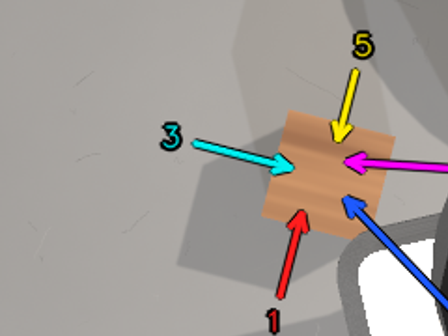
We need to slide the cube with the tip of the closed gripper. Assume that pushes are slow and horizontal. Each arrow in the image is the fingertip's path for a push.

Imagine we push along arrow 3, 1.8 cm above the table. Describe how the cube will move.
It slides along with almost no turn.

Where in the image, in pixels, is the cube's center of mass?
(330, 178)

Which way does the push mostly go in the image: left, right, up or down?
right

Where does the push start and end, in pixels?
From (195, 143) to (289, 167)
